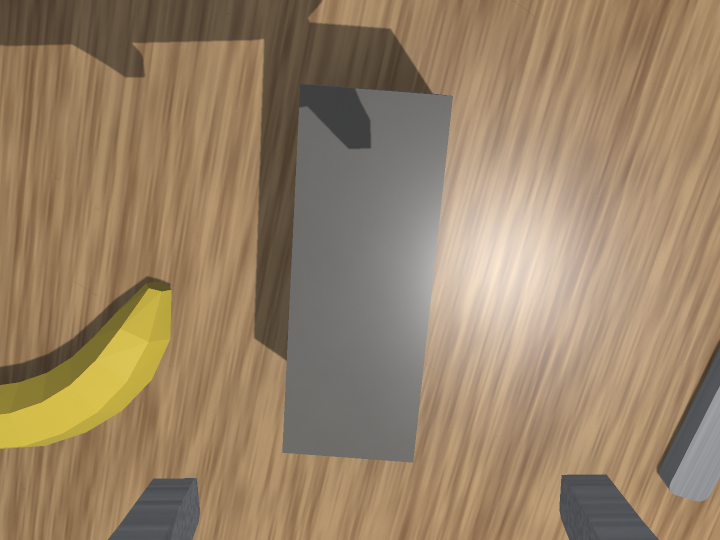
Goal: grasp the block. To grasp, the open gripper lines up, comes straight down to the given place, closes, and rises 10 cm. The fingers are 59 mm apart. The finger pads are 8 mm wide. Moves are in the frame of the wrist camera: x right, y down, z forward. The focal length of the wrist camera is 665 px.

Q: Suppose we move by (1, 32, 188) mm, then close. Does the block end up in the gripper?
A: No.

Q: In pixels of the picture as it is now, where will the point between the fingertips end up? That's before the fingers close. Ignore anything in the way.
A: (369, 423)

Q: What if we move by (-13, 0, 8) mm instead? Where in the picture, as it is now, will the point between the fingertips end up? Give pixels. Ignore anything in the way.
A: (302, 478)

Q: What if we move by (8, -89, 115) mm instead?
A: (393, 113)
